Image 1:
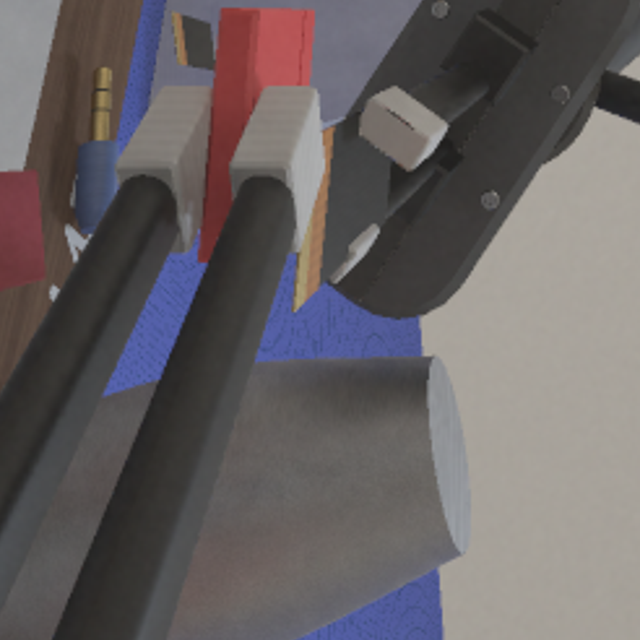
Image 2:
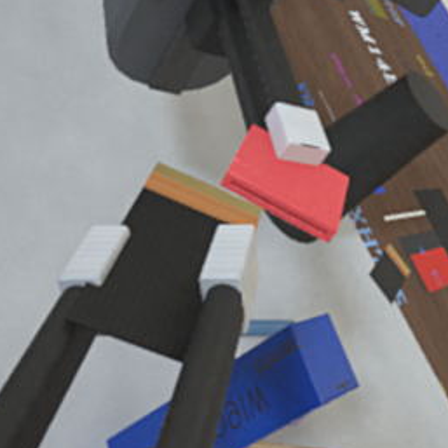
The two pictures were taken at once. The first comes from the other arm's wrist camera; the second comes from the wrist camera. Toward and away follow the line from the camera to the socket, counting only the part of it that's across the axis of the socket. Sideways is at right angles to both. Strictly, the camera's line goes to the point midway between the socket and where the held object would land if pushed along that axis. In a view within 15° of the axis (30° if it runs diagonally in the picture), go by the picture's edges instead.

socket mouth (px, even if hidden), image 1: [291, 113]
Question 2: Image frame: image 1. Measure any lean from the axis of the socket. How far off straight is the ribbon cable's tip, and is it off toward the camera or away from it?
5°, away from the camera
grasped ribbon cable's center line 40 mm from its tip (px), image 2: [156, 315]
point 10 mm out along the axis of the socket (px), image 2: [269, 235]
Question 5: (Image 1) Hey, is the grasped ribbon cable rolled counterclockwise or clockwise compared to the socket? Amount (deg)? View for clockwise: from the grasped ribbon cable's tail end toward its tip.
counterclockwise, 2°
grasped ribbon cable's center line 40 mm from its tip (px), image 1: [380, 164]
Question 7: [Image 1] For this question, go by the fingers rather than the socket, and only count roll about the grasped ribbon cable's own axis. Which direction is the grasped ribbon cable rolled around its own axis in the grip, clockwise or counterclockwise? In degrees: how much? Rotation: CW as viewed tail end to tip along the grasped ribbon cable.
clockwise, 29°
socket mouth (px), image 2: [279, 208]
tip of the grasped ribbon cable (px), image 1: [301, 224]
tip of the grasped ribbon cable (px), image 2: [210, 185]
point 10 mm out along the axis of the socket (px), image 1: [311, 106]
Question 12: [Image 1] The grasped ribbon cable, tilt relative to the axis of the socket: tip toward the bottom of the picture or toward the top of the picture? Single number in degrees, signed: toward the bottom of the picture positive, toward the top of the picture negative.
1
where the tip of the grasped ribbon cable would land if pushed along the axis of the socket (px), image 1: [288, 233]
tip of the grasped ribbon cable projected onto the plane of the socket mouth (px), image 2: [218, 171]
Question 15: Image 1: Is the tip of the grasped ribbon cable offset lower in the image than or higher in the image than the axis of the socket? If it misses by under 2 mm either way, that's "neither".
lower
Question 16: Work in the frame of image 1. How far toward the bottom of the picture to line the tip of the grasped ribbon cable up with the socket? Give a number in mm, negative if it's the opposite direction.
-15
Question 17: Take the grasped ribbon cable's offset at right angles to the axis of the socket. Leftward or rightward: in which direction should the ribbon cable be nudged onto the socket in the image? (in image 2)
Rightward
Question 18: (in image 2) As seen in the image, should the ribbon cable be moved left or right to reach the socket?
Right
